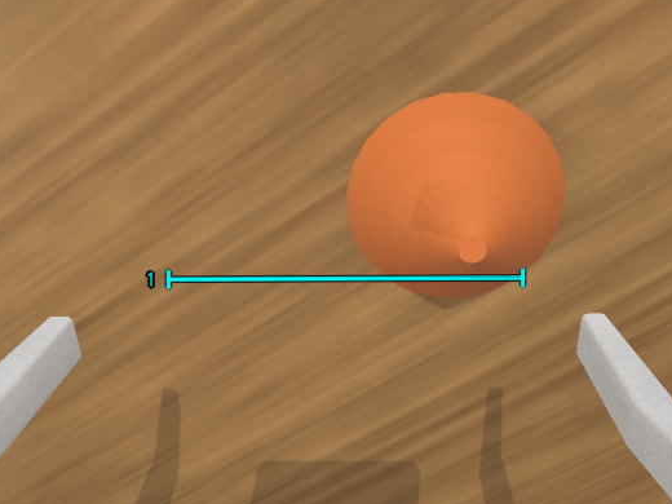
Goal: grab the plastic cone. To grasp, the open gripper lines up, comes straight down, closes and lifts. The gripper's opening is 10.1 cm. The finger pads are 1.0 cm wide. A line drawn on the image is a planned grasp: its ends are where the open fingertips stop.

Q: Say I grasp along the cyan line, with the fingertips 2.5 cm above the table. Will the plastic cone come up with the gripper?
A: No.
